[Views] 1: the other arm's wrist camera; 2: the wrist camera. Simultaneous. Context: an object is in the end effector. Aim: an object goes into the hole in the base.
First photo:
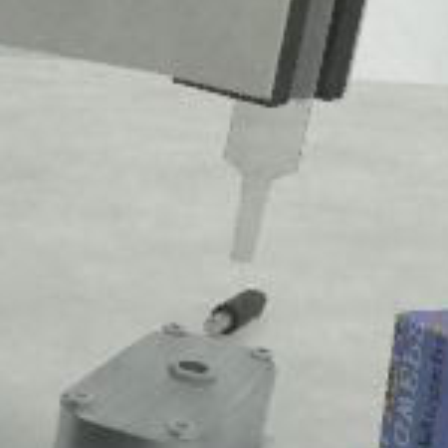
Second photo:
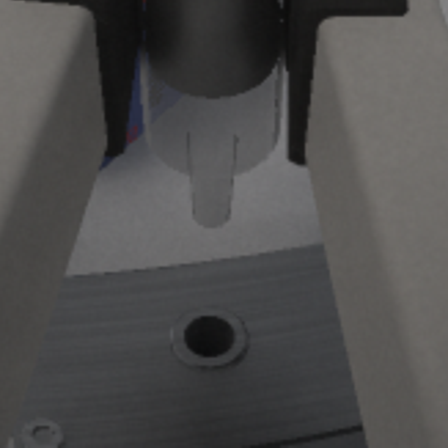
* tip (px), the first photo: (240, 259)
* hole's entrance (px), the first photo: (193, 366)
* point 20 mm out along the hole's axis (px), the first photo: (210, 278)
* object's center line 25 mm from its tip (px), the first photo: (265, 139)
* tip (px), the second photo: (211, 213)
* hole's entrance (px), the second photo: (209, 336)
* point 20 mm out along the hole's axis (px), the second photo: (209, 276)
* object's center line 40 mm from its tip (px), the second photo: (212, 13)
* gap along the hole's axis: 26.1 mm
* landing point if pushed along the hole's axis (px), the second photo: (211, 299)
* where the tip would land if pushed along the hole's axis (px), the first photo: (217, 376)
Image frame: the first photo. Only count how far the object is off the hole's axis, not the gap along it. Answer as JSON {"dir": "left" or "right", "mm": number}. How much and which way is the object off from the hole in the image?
{"dir": "right", "mm": 5.5}
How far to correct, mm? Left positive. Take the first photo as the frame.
5.5 mm
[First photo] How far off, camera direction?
3.0 mm too close to the camera.
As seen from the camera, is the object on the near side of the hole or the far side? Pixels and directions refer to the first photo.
near
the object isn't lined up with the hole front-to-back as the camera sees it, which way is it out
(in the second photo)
back, away from the camera
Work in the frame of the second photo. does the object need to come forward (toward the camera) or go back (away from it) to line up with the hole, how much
forward, 6.3 mm
